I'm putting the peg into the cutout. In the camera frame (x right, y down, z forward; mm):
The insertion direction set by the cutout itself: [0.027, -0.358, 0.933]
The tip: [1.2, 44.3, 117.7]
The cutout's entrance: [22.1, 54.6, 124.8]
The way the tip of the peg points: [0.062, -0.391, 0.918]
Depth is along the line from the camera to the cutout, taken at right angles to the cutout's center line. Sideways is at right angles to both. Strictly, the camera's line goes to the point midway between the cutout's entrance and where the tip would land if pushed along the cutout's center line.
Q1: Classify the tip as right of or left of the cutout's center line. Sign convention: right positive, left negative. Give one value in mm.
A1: -19
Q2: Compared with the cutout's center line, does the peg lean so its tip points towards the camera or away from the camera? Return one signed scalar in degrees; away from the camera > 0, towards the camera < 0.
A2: -2
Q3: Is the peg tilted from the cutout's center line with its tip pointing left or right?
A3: right
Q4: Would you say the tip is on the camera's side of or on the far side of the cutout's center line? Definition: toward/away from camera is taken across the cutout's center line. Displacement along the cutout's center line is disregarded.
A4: camera's side
